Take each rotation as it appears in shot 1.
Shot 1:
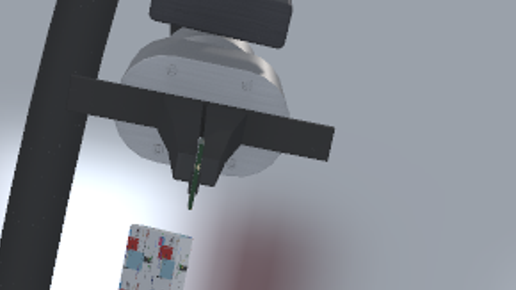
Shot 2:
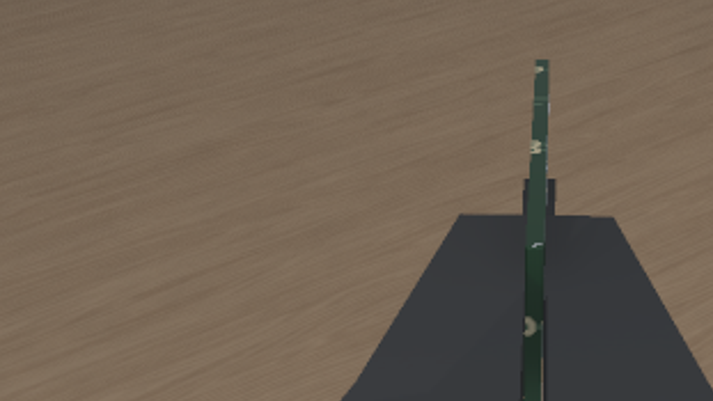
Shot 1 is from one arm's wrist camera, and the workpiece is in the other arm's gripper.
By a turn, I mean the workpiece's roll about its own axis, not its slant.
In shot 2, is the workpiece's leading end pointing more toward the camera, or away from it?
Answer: Away
